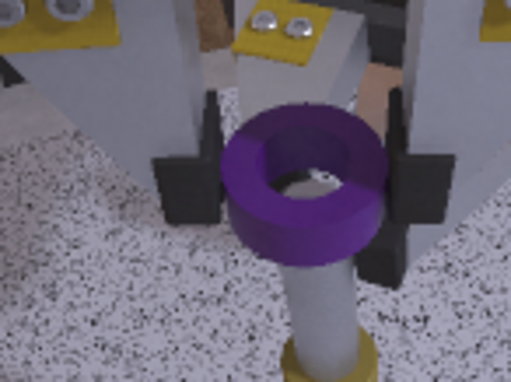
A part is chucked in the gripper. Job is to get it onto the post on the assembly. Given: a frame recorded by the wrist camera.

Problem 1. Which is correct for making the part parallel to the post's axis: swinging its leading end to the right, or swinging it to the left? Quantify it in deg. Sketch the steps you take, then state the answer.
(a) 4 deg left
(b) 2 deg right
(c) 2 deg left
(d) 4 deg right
Leading end at (305, 203)
10 mm back along its center line: (304, 161)
If it were straight, that would be at (300, 162)
The difference has a component of 4.4 px to the right
At about 6.72 px/mm, that's 4.4 / 6.72 = 0.7 mm
Its back end leans asin(0.7 / 10) = 4° that way, so its leading end points to the left
Answer: d
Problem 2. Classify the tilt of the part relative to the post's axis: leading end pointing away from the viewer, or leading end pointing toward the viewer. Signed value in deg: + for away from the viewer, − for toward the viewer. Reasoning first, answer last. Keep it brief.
If it were straight, the part would be seen about 39° from end-on
It's seen about 39° from end-on
Its back end leans 39 - 39 = 0°
Answer: 0
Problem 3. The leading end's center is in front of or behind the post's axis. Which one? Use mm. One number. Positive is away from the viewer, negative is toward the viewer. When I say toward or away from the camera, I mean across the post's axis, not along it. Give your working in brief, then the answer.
Leading end at (305, 203), post at (309, 203)
Gap along the axis ≈ 6.9 mm
Pushed straight on, it lands at (309, 229)
Its miss has a component of 25.7 px toward the viewer
Scale that way ≈ 4.76 px/mm
Offset = 25.7 / 4.76 = 5.4 mm
Answer: -5.4
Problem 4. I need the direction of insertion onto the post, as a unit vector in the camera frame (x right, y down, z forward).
[0.08, 0.52, 0.85]
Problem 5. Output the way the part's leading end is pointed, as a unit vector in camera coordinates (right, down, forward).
[0.01, 0.53, 0.85]
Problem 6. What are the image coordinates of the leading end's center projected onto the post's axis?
(306, 177)
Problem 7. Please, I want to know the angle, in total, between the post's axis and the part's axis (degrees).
4 deg
